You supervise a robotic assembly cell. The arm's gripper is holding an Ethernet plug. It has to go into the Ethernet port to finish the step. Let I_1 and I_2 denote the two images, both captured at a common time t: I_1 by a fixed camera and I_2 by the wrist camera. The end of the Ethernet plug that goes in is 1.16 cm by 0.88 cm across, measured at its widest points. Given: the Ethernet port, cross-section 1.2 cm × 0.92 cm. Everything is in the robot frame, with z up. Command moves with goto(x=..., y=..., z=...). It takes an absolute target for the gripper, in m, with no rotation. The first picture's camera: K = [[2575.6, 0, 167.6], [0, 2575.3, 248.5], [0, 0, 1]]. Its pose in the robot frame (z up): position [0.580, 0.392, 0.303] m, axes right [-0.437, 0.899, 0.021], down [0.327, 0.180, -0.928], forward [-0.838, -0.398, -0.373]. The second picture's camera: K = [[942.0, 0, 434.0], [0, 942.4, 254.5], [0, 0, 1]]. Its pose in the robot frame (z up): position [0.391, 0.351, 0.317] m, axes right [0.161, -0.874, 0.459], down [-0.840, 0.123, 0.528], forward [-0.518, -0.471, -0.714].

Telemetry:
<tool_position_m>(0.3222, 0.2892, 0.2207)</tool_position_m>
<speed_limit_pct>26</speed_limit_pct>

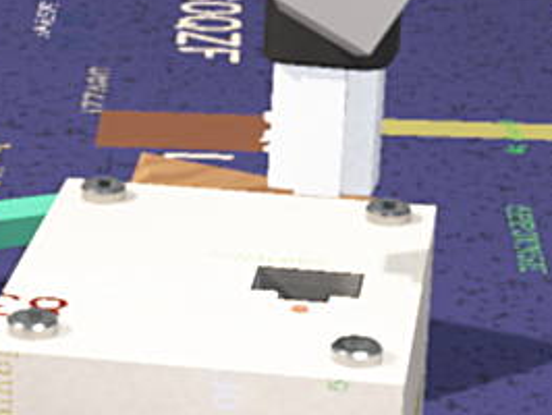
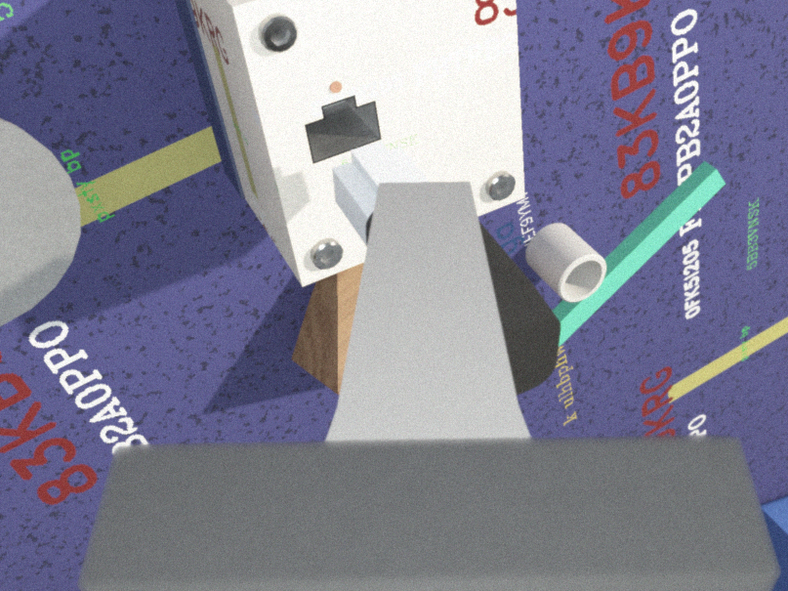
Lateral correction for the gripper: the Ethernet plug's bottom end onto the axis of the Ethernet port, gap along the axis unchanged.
goto(x=0.3237, y=0.2884, z=0.2207)
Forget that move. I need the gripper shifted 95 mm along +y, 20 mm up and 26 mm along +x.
goto(x=0.3482, y=0.3842, z=0.2407)
